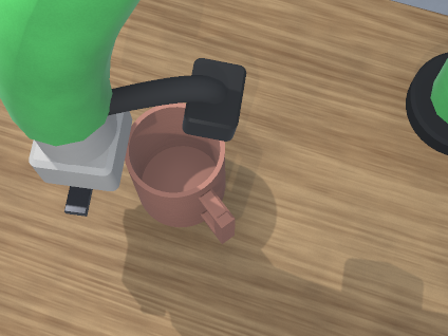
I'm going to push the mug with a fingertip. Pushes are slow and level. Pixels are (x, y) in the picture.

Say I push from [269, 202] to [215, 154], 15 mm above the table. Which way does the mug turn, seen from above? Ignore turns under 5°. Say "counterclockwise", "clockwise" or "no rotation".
counterclockwise
